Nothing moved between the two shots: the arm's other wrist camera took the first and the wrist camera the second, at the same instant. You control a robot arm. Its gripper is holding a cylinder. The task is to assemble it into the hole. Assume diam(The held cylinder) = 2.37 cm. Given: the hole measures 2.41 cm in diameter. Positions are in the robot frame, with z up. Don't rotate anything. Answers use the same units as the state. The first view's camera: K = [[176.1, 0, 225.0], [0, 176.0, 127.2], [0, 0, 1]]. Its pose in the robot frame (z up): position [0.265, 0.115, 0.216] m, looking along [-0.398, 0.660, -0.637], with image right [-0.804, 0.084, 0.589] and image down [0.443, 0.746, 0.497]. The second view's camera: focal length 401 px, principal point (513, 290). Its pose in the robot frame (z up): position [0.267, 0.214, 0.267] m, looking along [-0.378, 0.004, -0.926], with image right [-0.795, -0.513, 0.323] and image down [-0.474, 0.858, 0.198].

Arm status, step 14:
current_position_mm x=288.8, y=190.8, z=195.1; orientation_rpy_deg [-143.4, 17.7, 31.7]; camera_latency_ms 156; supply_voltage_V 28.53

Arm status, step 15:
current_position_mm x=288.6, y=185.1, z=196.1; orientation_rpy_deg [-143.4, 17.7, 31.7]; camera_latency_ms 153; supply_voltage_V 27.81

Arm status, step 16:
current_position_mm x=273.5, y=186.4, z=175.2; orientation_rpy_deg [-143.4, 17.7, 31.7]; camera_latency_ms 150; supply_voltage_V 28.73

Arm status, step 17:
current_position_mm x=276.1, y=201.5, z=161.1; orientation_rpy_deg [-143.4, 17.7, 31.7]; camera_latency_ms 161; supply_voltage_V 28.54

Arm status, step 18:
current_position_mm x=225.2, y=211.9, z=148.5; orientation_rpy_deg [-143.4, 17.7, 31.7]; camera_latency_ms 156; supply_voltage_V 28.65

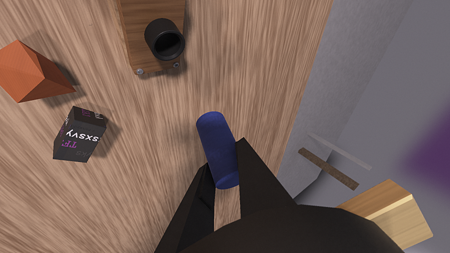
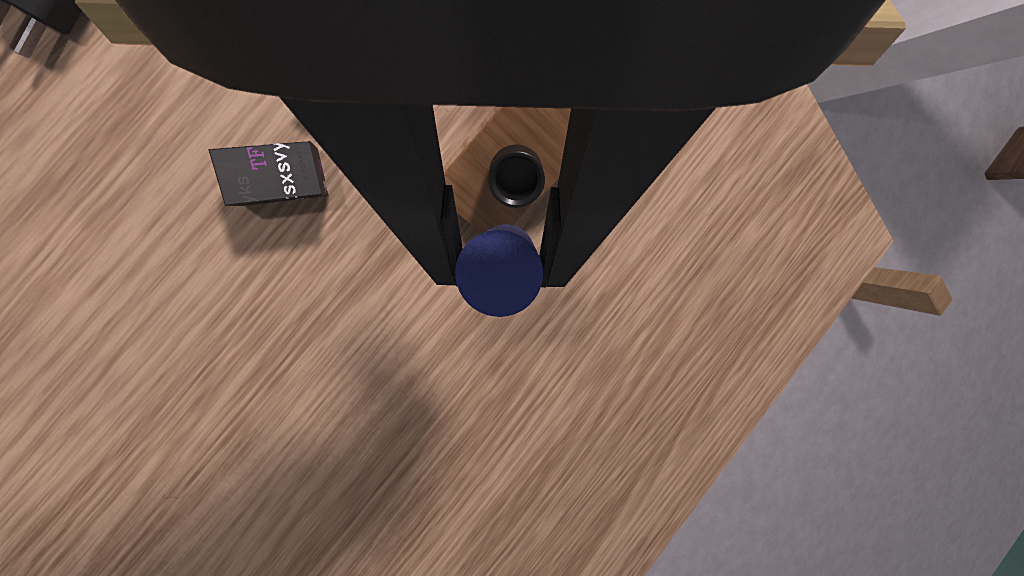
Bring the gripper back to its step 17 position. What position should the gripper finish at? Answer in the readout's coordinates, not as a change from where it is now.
x=276.1, y=201.5, z=161.1
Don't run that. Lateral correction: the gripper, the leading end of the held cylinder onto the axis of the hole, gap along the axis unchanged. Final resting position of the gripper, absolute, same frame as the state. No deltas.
x=223.3, y=205.5, z=151.9
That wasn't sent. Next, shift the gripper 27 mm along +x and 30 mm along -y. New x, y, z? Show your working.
Now at x=225.2, y=211.9, z=148.5
Move by x=27.0, y=-30.0, z=0.0
x: 225.2 + 27.0 = 252.2
y: 211.9 - 30.0 = 181.9
z: 148.5 + 0.0 = 148.5
=> x=252.2, y=181.9, z=148.5
